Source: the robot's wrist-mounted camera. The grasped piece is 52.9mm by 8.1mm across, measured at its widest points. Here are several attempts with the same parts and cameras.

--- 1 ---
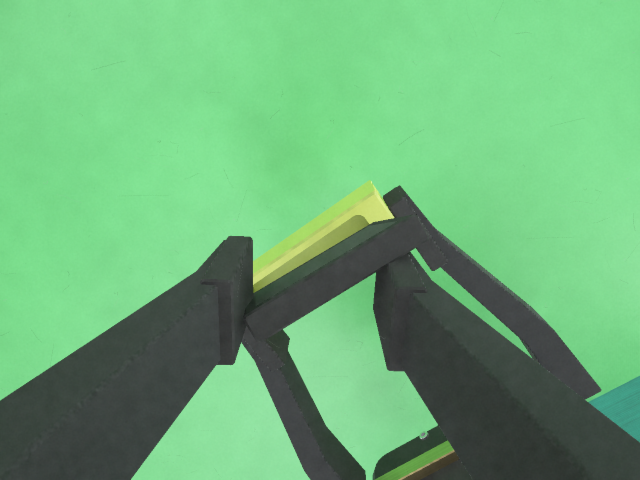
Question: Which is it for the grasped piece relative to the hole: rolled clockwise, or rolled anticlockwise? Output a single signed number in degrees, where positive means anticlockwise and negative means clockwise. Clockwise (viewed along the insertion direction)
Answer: -6.9
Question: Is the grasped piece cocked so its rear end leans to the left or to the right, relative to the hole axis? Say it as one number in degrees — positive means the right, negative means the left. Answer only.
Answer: 7.5
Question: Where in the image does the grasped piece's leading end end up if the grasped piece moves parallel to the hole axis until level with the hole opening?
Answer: [318, 249]

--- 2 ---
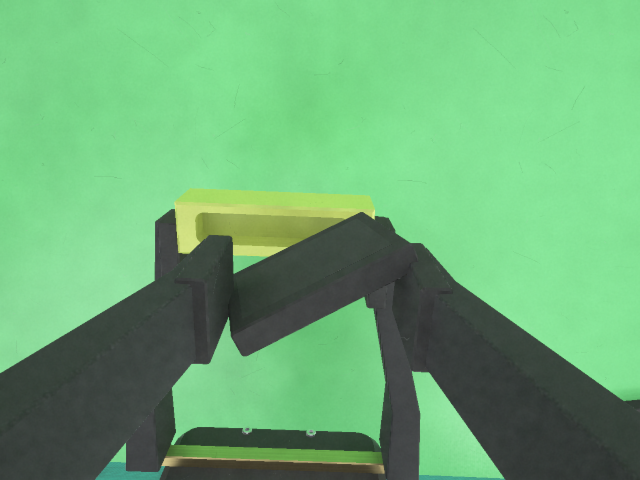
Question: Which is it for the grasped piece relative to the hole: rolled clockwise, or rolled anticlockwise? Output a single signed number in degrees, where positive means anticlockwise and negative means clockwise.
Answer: 25.0
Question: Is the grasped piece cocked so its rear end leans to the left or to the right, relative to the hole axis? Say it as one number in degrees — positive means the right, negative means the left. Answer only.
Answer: 12.3
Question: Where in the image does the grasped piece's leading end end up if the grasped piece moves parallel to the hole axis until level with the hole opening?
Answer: [301, 239]
